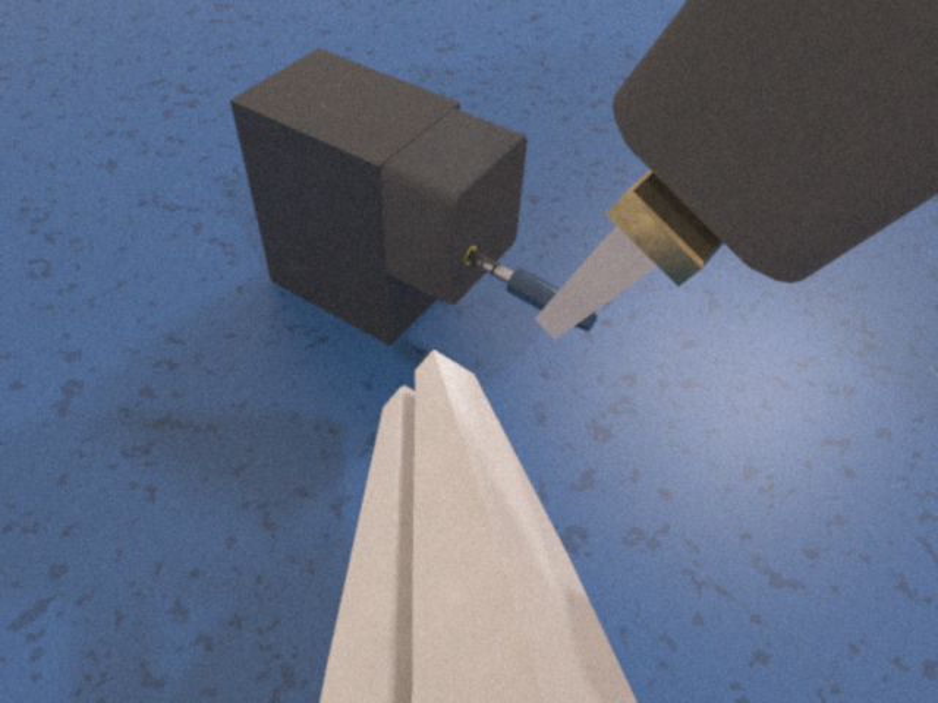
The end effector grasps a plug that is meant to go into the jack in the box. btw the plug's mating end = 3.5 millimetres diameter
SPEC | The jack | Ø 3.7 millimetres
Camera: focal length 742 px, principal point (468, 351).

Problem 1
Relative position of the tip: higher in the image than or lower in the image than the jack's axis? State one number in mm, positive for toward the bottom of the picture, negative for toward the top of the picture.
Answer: 0.0
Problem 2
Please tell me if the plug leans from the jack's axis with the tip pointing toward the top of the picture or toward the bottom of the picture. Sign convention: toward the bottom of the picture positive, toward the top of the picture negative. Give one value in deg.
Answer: -4
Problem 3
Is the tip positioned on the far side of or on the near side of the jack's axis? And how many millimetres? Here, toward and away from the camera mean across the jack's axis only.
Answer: 0.0 mm
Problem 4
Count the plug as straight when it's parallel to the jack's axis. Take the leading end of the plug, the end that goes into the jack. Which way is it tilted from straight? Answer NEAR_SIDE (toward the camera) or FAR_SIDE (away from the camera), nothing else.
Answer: FAR_SIDE
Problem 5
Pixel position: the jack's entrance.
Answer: (470, 255)
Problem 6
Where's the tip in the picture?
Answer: (471, 255)
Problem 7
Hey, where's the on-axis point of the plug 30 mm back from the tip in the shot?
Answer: (566, 309)
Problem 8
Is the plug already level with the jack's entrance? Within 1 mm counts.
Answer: Yes
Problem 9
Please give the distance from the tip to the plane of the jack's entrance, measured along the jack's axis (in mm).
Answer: 0.3 mm
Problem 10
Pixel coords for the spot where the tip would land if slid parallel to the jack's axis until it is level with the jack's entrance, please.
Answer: (470, 255)
